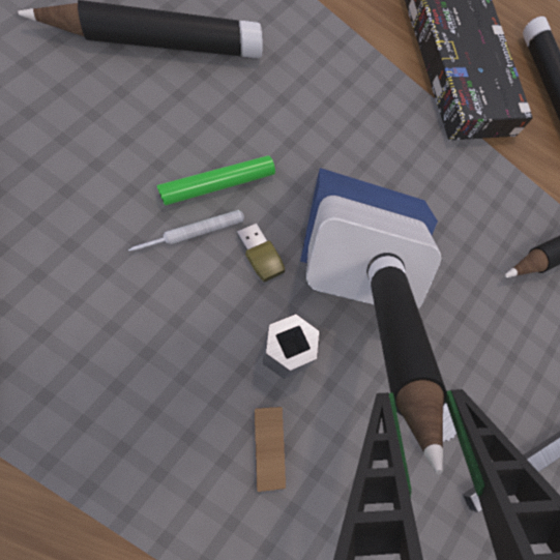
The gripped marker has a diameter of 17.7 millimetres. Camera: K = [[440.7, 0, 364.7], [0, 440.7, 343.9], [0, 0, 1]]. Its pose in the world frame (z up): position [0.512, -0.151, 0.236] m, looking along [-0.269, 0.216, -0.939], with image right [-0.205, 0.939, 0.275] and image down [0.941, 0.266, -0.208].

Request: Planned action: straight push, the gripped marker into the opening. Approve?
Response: Yes. It's lined up and straight, so guide it straight in.
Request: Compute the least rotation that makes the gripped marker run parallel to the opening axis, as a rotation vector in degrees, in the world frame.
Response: [0, 0, 0]
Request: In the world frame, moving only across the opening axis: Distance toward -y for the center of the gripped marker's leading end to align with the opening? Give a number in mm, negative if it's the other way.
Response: 0
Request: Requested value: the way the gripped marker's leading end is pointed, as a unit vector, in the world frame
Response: [-0.74, -0.04, -0.67]
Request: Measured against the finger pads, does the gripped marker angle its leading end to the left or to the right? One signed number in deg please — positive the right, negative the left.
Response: 0
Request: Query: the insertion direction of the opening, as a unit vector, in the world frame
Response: [-0.74, -0.04, -0.67]
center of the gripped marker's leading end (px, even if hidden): (386, 272)
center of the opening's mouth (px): (385, 270)
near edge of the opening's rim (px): (381, 253)
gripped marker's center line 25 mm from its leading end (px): (392, 296)
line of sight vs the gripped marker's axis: 26°
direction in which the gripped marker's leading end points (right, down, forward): [-0.07, -0.57, 0.82]
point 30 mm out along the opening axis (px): (393, 299)
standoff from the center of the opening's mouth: 2 mm
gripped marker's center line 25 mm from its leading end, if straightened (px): (392, 296)
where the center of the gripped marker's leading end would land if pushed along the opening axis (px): (385, 270)
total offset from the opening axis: 0 mm
